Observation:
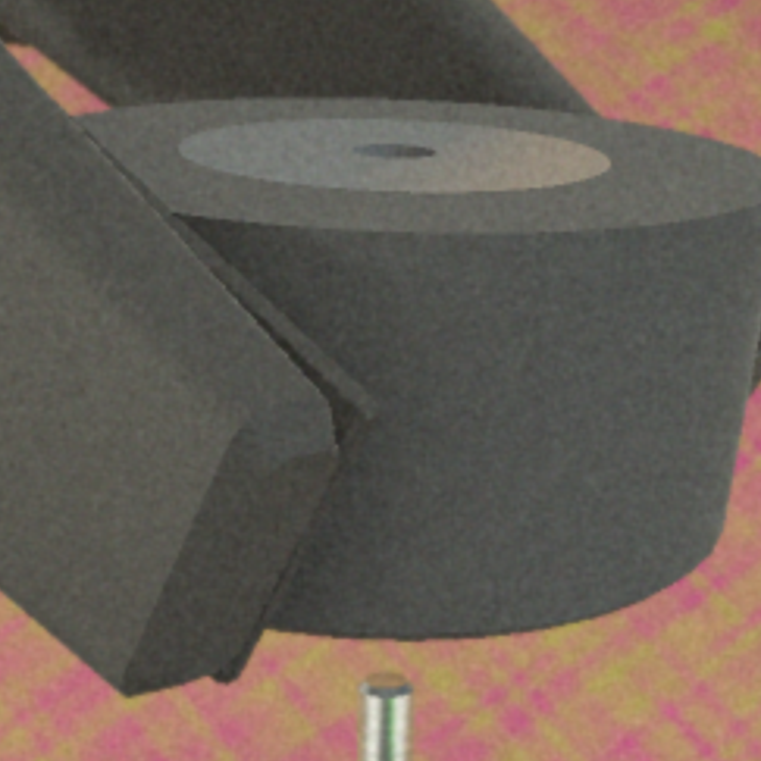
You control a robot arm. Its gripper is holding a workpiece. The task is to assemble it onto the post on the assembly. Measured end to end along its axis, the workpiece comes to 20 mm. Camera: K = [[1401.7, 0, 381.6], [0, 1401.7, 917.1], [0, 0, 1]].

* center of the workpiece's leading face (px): [383, 498]
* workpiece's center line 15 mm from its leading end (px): [391, 242]
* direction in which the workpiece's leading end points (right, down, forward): [-0.03, 0.80, 0.60]
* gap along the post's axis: 13.1 mm
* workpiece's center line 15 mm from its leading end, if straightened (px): [386, 237]
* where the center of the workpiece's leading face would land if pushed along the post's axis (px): [381, 691]
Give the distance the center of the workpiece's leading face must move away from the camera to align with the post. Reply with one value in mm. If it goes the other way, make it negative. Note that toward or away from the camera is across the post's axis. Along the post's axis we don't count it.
2.1
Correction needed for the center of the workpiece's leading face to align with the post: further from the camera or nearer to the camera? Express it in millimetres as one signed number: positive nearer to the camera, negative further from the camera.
-2.1
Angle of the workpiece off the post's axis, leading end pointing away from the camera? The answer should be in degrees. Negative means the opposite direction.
6
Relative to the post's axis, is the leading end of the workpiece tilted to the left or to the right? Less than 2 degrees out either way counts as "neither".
neither
